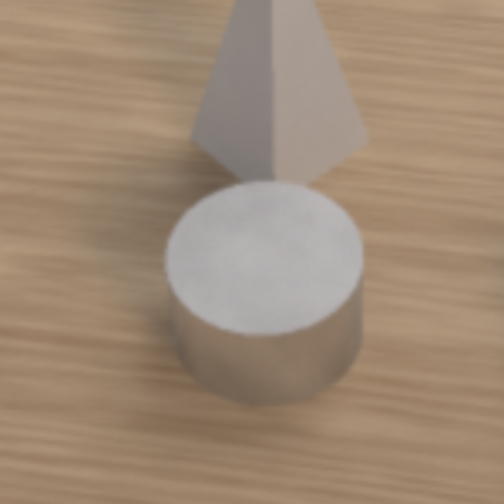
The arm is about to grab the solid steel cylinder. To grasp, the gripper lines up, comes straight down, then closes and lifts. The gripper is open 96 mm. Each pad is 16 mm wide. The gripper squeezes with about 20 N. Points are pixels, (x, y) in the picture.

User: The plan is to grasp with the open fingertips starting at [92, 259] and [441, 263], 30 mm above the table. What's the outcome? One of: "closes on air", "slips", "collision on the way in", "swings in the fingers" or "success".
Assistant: success
